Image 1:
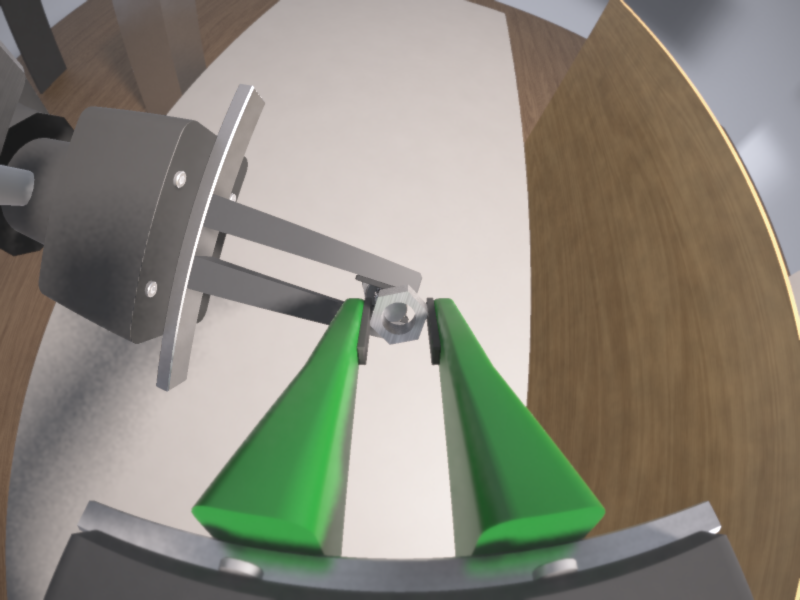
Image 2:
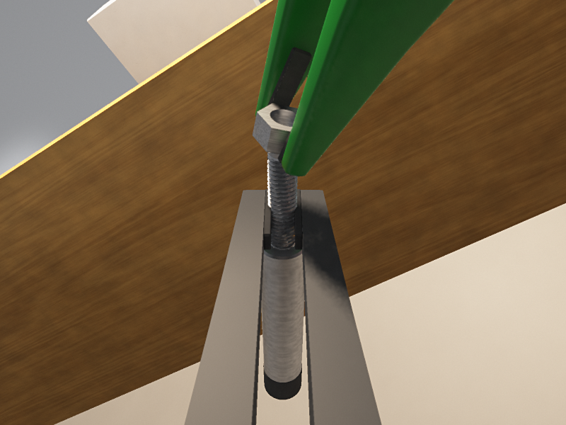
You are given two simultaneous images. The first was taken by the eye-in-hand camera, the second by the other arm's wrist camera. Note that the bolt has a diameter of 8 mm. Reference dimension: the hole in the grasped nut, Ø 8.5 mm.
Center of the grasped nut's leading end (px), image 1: [399, 309]
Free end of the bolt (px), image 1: [393, 308]
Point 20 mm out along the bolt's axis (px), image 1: [402, 322]
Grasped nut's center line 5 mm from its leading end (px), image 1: [398, 316]
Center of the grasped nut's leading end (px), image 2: [281, 141]
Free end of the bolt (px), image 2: [282, 152]
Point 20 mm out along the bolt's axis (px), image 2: [282, 72]
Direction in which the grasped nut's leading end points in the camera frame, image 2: [-0.22, 0.75, 0.62]
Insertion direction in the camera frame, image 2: [0.00, 0.82, 0.58]
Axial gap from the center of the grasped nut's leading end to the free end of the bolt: 2 mm
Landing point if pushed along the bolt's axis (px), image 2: [281, 150]
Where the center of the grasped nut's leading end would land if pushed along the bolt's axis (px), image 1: [398, 308]
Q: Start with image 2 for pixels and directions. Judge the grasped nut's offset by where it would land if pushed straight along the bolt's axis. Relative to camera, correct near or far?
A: Near
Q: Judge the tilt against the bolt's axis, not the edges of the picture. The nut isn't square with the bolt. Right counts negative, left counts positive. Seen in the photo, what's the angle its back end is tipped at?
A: -12°
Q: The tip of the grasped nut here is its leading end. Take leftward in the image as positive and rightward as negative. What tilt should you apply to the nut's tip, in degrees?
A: -12°
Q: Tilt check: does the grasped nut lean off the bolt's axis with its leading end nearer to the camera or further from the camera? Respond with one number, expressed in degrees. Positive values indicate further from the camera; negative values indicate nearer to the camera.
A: 5
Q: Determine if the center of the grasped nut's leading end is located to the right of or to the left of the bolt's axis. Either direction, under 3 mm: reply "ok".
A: ok
